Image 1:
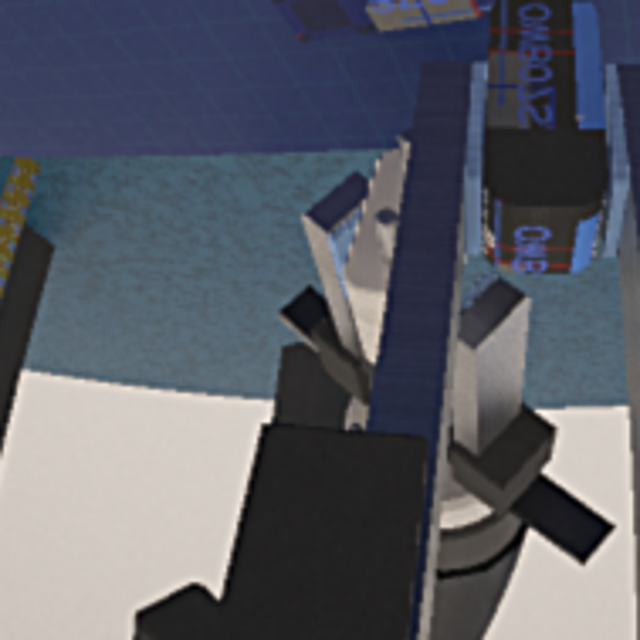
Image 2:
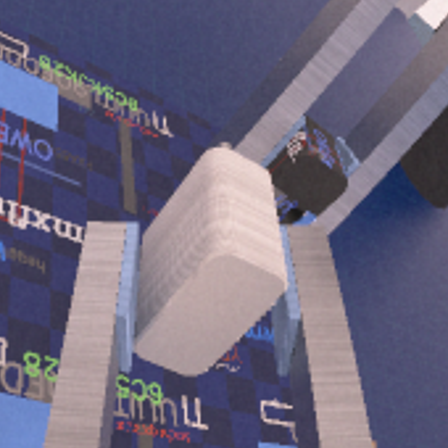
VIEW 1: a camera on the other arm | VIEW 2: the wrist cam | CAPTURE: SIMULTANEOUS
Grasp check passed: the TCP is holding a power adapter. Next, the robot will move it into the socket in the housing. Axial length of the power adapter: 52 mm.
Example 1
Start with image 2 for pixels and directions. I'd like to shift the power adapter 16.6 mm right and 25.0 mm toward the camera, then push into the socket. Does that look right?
Not yet. That move goes the wrong way. Twist the power adapter 8 degrees clockwise, as seen from its tail end. Shift the power adapter 16.6 mm right and 25.0 mm away from the camera. Then guide it straight in.
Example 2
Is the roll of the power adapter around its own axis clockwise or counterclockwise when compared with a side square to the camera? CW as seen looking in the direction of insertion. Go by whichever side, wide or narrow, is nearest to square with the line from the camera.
Clockwise
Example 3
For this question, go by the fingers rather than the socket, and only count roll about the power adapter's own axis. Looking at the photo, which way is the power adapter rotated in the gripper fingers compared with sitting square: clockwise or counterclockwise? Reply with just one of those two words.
clockwise
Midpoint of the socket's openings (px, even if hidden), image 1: (557, 145)
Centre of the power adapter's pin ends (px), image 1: (398, 175)
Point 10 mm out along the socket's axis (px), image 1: (554, 176)
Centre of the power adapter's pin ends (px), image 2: (203, 175)
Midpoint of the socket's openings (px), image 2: (270, 236)
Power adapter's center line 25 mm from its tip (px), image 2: (205, 236)
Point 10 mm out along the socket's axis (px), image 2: (274, 259)
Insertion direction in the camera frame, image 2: [0.09, -0.52, 0.85]
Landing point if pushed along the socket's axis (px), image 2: (203, 168)
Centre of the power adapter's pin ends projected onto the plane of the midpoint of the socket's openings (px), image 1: (396, 164)
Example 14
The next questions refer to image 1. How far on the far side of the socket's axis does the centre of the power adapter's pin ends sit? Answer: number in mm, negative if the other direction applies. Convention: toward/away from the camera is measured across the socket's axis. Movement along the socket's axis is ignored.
-3.9
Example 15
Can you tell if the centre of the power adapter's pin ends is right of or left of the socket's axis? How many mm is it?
29.7 mm left
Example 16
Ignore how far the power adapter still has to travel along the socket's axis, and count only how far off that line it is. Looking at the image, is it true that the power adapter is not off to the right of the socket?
Yes
